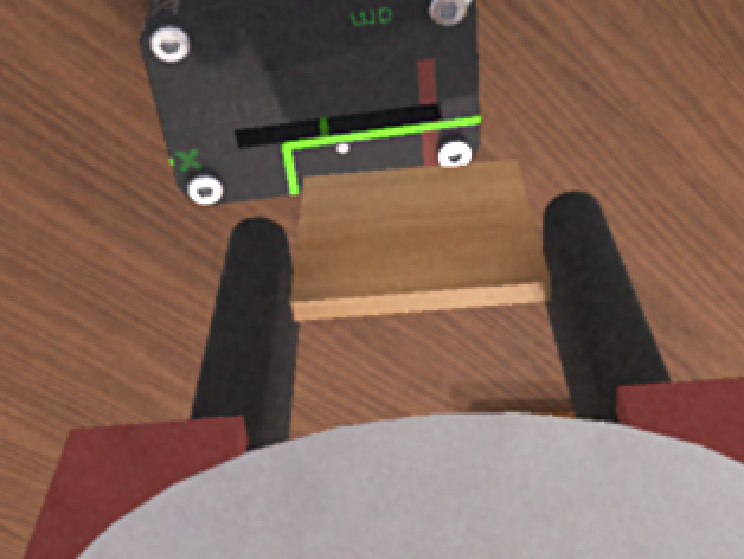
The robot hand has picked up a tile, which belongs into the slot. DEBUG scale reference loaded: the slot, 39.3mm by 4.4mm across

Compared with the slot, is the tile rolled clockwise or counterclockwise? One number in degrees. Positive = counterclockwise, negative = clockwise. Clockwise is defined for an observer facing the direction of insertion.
0

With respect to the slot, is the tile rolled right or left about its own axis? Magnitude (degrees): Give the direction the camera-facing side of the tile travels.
0°

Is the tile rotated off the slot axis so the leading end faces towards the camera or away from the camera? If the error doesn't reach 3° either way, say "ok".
away

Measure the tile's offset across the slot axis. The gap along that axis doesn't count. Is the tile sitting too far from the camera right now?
Yes

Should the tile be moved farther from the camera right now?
No

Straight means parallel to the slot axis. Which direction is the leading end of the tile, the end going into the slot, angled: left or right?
right

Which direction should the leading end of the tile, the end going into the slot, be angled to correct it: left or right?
left
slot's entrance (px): (340, 125)
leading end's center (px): (410, 176)
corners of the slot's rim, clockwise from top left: (234, 129), (441, 101), (442, 121), (238, 149)
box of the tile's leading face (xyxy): [304, 158, 516, 194]
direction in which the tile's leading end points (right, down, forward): [-0.02, -0.50, 0.87]
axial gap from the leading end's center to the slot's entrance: 11.2 mm
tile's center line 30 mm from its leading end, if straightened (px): (439, 289)
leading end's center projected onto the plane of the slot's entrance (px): (402, 142)
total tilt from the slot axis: 7°
